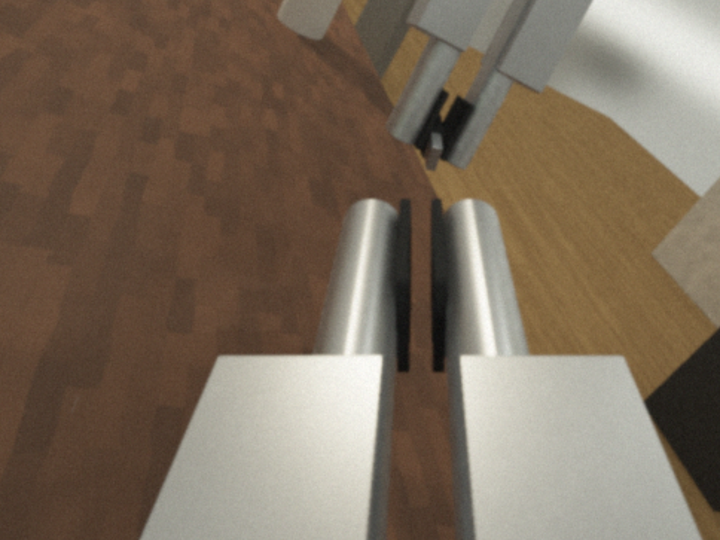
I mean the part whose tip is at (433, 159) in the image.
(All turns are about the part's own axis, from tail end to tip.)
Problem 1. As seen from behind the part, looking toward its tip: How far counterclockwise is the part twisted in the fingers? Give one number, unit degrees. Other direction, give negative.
-15.6
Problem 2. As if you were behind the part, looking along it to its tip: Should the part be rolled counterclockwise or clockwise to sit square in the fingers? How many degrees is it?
counterclockwise, 15.6°
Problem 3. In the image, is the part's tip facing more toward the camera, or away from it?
toward
